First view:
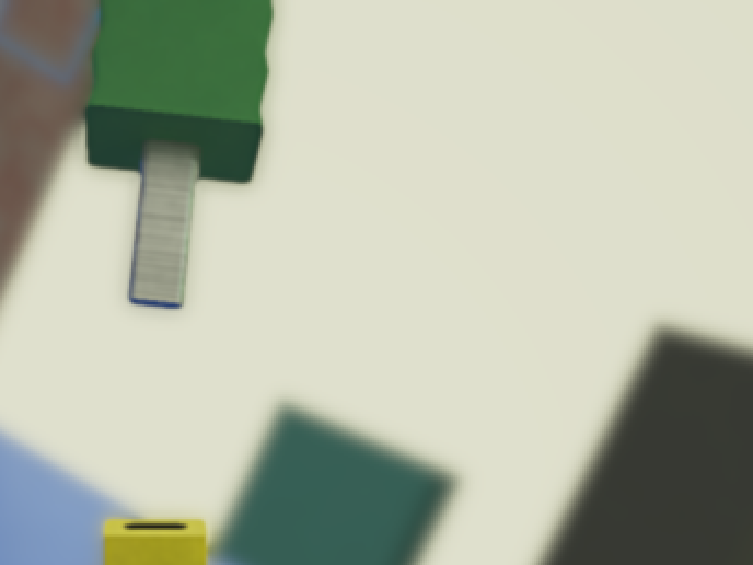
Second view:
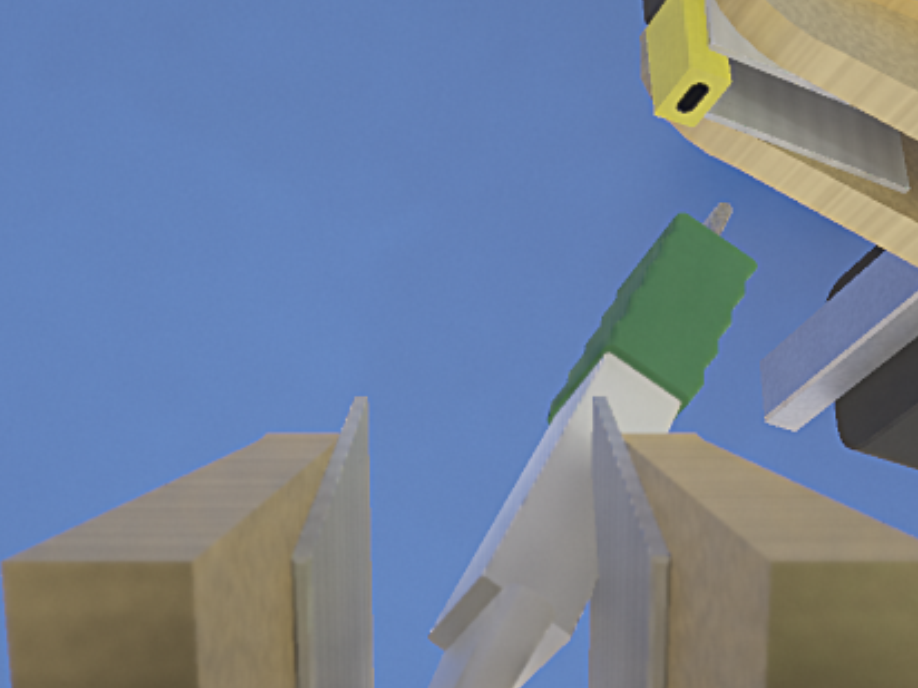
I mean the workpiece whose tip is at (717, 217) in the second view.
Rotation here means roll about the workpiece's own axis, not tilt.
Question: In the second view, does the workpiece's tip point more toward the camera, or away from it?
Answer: Away
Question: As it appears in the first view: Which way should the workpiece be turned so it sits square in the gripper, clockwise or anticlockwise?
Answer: Clockwise
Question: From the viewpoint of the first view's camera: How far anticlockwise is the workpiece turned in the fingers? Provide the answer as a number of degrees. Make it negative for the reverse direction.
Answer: +27
